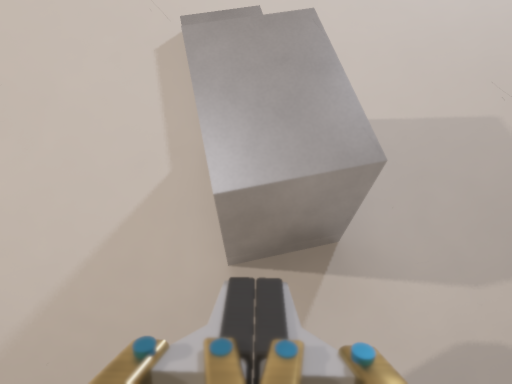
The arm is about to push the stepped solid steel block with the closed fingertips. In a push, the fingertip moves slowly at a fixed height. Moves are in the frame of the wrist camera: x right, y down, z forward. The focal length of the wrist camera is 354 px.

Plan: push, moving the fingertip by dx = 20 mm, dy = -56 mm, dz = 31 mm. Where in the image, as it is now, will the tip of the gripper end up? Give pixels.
(307, 136)

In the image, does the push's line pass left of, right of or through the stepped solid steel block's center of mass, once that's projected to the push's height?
Right of it

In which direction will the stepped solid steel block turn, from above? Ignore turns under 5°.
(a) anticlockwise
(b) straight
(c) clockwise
a
